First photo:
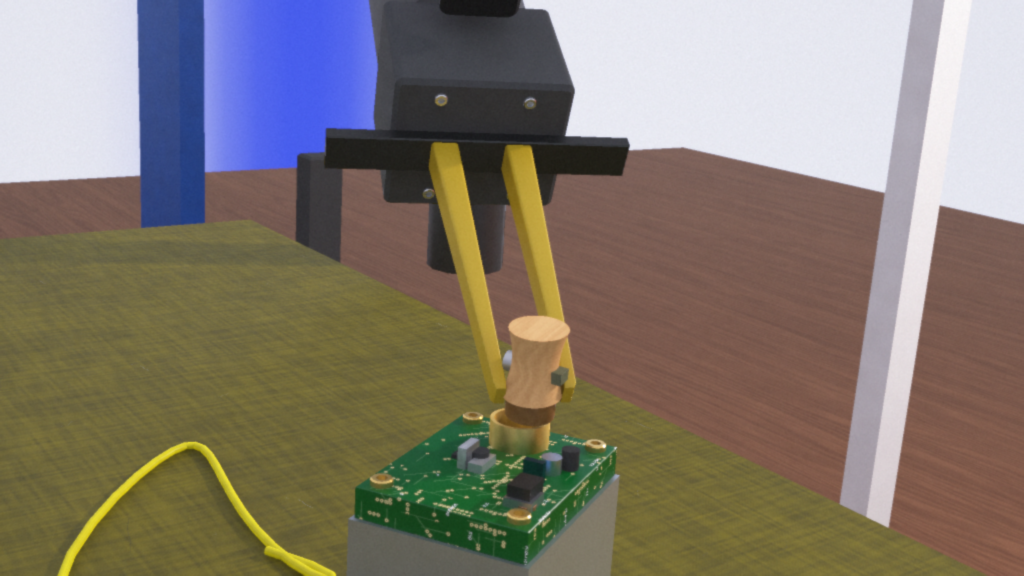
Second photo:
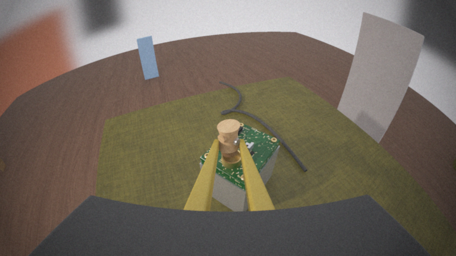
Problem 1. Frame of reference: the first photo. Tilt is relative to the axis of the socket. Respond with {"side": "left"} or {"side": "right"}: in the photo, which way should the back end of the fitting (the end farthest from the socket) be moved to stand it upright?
{"side": "left"}
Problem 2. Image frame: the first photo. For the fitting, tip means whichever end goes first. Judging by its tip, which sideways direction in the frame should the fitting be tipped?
Right
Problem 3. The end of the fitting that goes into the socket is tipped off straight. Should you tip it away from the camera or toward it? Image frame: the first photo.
toward
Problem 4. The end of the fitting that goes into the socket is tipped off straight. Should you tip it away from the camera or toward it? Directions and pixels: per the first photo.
toward
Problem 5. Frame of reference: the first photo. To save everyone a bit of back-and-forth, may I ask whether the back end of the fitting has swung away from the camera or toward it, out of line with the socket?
Toward
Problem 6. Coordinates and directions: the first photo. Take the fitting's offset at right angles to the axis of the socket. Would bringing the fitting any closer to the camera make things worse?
Yes
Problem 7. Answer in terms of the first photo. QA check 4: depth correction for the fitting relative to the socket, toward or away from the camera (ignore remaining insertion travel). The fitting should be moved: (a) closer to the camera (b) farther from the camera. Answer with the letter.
b
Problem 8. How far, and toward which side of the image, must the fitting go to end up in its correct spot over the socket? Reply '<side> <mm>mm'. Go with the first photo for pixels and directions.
left 3mm
